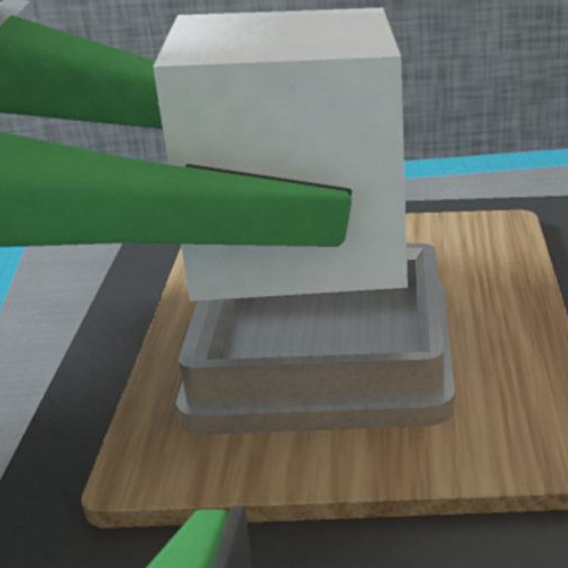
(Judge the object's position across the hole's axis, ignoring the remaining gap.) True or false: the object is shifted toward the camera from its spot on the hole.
True

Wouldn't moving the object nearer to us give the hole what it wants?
No

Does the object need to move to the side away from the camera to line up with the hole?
Yes

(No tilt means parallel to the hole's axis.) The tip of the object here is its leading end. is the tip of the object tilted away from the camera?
no

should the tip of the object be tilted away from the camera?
yes

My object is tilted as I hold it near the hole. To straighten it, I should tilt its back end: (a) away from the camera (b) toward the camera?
b

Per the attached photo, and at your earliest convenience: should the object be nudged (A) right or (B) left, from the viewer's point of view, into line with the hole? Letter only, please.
A

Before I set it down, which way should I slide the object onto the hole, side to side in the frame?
Right

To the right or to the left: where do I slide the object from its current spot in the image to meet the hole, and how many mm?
To the right, 3.0 mm

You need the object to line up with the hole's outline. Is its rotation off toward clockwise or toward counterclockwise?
It's off toward counterclockwise.

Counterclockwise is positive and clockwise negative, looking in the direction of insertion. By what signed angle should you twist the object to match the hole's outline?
-5°

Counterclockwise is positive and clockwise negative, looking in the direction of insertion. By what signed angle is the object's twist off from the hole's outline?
+5°
